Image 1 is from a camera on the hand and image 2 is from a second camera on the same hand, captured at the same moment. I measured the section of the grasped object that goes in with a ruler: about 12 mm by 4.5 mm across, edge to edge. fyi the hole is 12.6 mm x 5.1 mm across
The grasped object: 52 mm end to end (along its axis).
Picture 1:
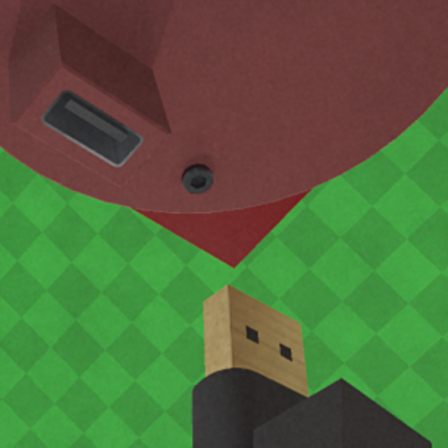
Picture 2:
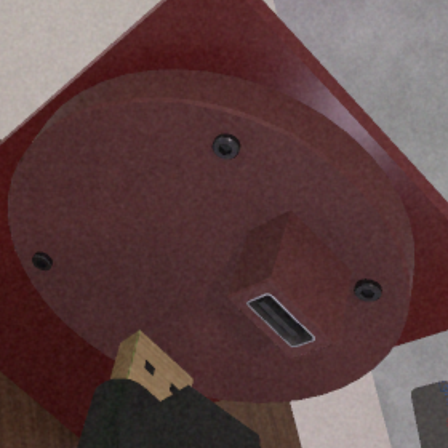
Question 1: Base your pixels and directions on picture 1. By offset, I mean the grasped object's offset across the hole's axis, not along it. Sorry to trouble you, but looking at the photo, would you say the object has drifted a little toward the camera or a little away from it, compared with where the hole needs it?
away

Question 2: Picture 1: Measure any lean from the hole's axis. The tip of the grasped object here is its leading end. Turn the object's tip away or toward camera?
away

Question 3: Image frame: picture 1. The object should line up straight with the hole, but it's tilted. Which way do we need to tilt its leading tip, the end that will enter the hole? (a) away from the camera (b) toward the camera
a

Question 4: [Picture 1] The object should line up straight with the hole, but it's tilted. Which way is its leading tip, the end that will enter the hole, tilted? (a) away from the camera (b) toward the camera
b

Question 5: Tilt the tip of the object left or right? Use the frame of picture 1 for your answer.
Left

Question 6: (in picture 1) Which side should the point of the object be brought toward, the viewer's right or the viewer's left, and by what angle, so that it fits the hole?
The viewer's left, 11°

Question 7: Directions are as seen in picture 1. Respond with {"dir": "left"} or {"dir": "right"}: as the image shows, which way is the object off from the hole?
{"dir": "right"}

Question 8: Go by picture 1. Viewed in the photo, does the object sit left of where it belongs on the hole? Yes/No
No
